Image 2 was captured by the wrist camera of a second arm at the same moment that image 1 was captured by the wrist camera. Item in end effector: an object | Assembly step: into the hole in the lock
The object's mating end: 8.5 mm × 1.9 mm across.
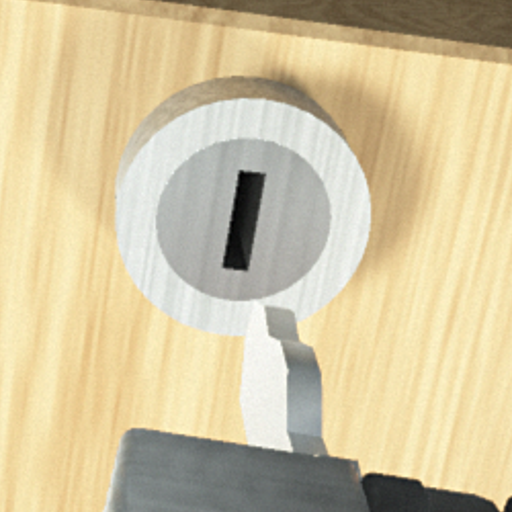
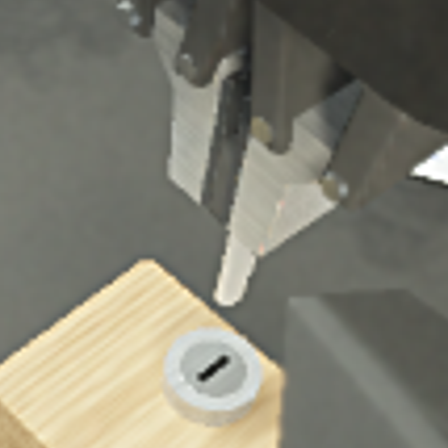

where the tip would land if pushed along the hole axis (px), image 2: (216, 360)
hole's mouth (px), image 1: (243, 221)
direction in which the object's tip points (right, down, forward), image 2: [0.00, 0.58, 0.81]
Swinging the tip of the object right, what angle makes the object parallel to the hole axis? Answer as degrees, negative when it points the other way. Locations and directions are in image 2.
0
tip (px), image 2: (231, 299)
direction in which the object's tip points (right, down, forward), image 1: [-0.04, -0.32, 0.95]
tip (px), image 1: (264, 321)
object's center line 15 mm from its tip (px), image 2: (242, 253)
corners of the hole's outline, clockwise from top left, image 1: (238, 169), (266, 173), (248, 271), (221, 268)
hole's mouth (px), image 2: (213, 368)
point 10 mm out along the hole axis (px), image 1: (256, 272)
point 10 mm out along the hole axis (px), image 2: (220, 342)
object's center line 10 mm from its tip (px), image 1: (284, 403)
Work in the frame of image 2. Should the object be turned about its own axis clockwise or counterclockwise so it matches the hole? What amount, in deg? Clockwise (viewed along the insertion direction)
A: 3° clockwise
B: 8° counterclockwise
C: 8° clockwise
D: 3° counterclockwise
D
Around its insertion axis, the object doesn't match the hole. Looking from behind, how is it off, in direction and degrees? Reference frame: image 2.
Clockwise by 3°
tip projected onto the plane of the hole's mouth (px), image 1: (233, 197)
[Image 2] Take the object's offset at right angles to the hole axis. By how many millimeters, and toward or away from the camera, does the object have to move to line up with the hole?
2.3 mm toward the camera.
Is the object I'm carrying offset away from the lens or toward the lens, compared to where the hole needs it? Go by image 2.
It's offset away from the lens.
